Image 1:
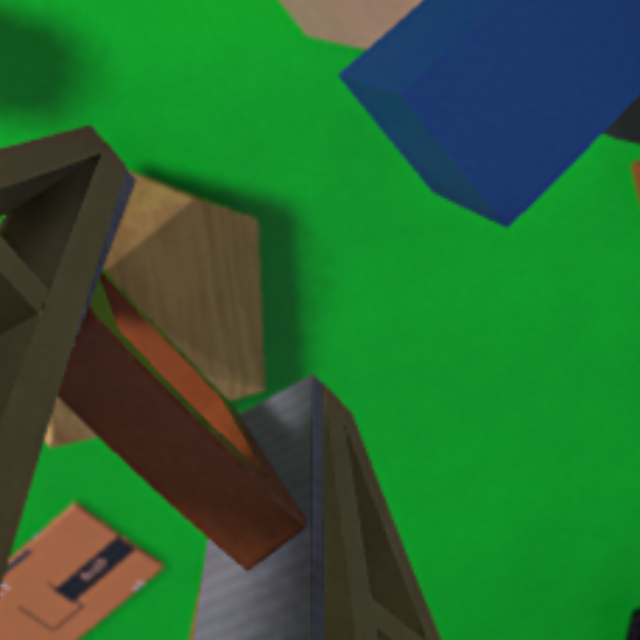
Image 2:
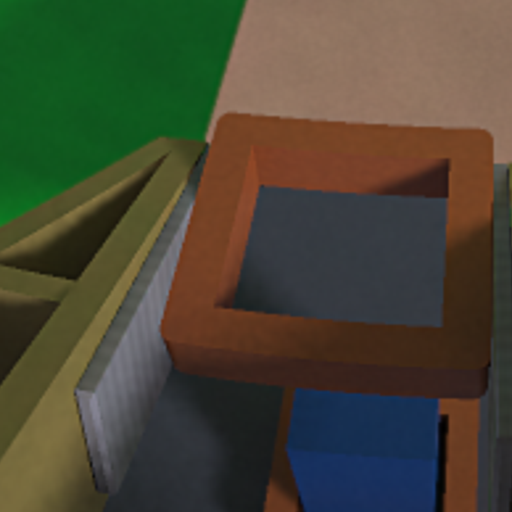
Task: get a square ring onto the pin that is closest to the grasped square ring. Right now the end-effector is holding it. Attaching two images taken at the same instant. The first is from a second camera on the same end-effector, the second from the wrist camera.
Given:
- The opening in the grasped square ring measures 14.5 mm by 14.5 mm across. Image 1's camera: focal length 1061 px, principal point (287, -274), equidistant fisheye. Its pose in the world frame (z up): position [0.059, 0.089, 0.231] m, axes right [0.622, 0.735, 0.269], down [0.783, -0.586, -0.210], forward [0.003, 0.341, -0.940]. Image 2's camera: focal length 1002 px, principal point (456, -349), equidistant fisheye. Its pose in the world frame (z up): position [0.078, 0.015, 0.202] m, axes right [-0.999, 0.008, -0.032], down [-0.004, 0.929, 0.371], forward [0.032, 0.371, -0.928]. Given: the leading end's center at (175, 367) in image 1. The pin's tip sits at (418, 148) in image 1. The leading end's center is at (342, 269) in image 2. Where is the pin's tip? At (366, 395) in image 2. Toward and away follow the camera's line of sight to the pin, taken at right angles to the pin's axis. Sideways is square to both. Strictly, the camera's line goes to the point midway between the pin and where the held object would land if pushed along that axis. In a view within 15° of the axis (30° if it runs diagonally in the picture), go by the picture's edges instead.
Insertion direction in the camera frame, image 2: [-0.02, 0.93, 0.37]
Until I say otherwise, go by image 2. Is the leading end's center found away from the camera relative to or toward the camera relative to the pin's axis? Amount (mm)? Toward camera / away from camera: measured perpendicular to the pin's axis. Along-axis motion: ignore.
Toward, 0.3 mm
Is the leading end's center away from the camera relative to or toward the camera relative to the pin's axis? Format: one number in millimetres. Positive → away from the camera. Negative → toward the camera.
-0.3
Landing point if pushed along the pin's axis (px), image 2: (357, 398)
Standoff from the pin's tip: 22.7 mm
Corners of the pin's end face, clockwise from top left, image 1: (337, 74), (399, 94), (507, 228), (433, 193)
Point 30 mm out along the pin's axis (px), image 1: (84, 421)
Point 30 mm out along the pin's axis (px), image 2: (348, 208)
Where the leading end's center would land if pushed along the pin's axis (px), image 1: (426, 157)
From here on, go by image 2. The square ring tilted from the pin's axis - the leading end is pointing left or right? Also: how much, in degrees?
0 degrees
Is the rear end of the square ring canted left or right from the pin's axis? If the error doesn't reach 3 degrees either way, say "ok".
ok
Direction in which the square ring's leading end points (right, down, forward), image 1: [0.75, -0.56, 0.34]
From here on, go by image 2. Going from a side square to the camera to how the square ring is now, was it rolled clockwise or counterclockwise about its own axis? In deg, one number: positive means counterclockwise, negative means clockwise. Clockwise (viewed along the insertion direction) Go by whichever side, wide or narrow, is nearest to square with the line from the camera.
-11
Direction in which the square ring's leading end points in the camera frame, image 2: [-0.02, 0.93, 0.37]
